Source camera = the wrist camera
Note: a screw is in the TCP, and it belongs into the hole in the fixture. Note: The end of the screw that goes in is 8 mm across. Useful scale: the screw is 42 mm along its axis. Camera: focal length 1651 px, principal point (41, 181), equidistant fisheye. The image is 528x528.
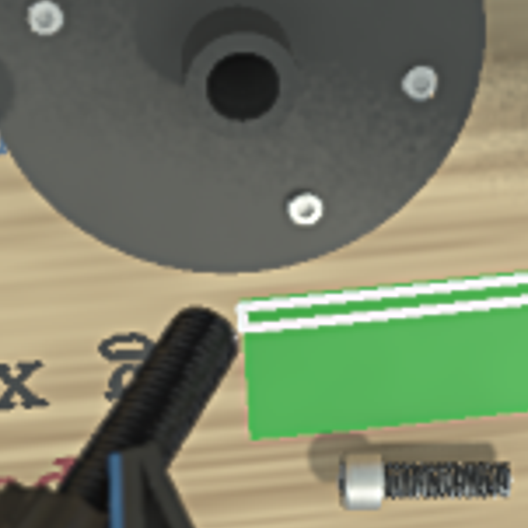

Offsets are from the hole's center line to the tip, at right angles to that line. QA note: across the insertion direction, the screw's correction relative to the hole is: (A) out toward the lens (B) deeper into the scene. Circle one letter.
A
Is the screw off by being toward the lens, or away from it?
Away from the lens, 15.9 mm.
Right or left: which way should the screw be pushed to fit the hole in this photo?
It should be pushed to the right.
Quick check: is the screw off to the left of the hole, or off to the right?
It's off to the left.
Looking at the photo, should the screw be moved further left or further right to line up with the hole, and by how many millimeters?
Further right, 8.3 mm
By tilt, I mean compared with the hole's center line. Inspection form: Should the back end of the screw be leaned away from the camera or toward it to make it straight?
The back end should be leaned 4° toward the camera.
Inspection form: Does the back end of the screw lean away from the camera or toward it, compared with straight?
The back end leans 4° away from the camera.
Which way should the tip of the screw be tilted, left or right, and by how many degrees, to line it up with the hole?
Left, 26 degrees
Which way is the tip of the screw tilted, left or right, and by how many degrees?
Right, 26 degrees
